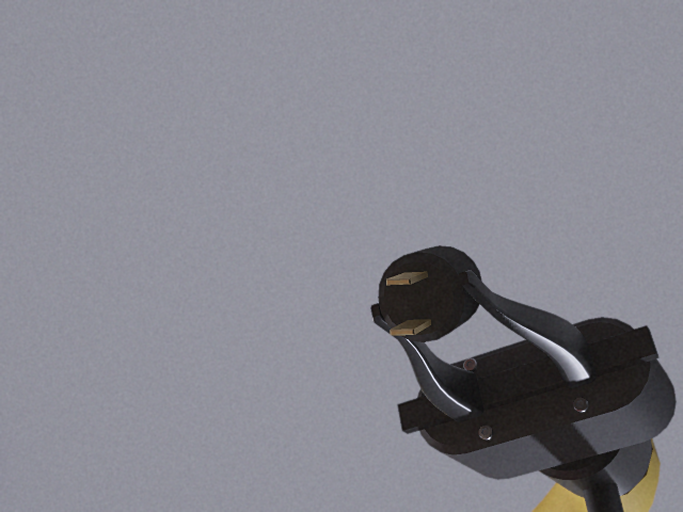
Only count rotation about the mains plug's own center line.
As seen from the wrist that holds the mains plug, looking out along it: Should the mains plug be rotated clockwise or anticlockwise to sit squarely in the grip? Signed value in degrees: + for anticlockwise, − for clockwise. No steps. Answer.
-17.0
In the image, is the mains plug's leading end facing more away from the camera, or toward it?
Toward
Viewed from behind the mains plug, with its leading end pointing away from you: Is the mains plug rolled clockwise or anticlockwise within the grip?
Anticlockwise
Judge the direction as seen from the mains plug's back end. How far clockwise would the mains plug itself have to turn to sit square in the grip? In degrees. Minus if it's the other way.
+17.0
